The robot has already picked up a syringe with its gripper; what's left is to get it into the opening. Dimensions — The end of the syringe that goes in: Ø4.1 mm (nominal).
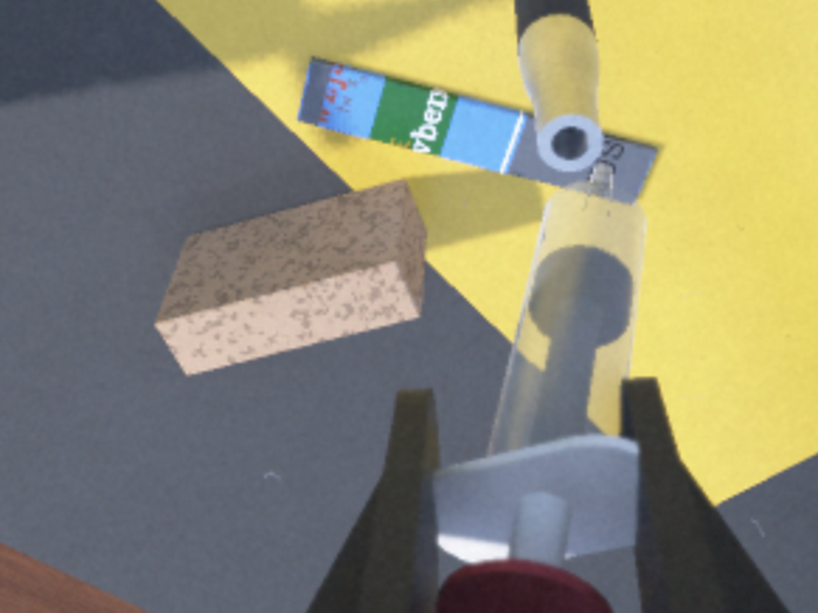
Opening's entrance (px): [570, 143]
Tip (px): [603, 172]
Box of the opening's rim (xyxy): [551, 126, 589, 159]
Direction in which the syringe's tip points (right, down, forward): [0.16, -0.59, 0.79]
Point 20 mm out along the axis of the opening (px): [578, 203]
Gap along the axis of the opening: 21.9 mm
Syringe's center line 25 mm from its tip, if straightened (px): [619, 264]
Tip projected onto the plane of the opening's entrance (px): [591, 108]
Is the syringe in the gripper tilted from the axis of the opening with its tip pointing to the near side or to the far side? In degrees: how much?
1.7° to the near side
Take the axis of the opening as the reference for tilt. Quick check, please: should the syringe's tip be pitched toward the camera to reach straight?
No
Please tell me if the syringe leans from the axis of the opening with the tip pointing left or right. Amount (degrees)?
11.5° right
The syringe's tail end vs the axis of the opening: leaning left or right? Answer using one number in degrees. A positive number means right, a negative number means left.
-11.5
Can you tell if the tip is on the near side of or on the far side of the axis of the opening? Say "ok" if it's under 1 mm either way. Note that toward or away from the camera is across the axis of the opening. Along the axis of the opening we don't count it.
Near side
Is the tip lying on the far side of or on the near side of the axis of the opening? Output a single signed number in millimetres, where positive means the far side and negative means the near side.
-6.6
